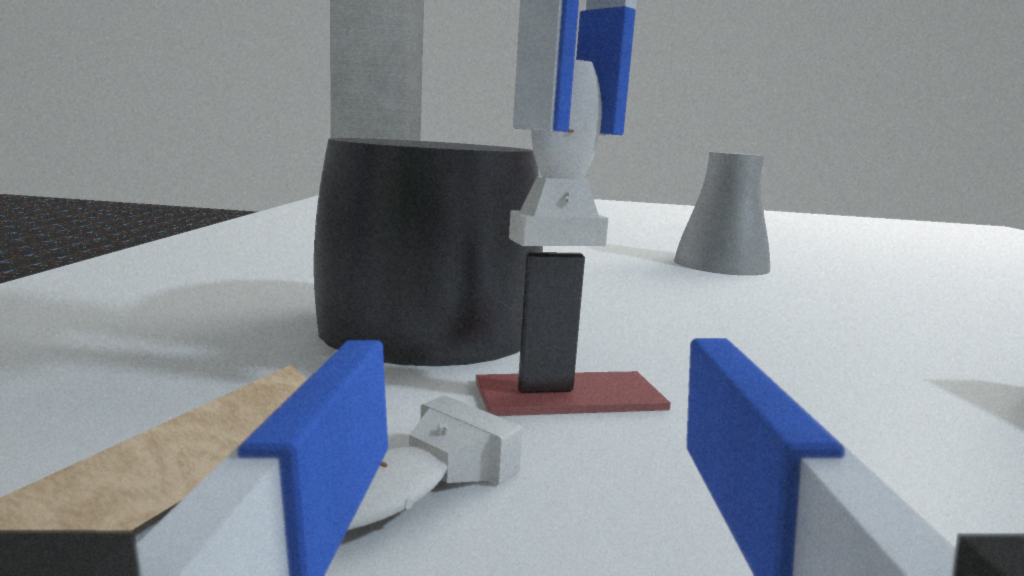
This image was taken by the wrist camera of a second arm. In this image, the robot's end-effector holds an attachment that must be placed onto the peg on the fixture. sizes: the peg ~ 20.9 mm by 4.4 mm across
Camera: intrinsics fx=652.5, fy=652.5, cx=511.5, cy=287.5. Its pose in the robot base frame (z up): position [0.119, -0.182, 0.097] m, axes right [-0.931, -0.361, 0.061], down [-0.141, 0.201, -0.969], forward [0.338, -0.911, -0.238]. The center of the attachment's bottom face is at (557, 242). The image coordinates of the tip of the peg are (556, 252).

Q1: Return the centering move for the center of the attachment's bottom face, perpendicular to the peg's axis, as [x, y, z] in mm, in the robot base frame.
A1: [0.1, 0.0, 0.0]

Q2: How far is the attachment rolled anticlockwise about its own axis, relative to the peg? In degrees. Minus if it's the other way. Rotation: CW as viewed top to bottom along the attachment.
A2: 6

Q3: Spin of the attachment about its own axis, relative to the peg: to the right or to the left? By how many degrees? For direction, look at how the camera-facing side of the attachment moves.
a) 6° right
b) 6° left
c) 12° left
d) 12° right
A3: a

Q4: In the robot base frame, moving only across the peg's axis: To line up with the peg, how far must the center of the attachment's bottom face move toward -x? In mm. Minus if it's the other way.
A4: -0.1

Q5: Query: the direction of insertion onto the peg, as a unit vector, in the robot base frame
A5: [0.00, 0.00, -1.00]

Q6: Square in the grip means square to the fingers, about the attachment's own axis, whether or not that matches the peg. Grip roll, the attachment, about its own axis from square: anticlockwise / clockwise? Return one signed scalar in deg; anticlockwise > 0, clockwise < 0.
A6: -26

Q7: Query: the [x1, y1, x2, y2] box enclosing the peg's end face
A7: [530, 251, 581, 253]

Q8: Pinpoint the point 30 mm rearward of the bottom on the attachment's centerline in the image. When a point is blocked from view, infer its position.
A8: (564, 155)

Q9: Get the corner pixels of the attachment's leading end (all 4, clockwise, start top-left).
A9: (508, 238), (589, 238), (607, 246), (521, 246)

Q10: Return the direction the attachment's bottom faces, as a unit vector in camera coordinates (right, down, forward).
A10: [-0.06, 0.97, 0.24]

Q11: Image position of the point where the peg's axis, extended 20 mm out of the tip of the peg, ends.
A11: (560, 195)

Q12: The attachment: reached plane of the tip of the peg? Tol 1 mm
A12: no

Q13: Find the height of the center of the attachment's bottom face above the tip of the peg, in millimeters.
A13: 3.7 mm

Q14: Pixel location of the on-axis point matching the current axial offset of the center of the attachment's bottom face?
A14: (557, 242)

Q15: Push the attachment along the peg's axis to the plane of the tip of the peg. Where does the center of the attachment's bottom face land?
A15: (556, 252)
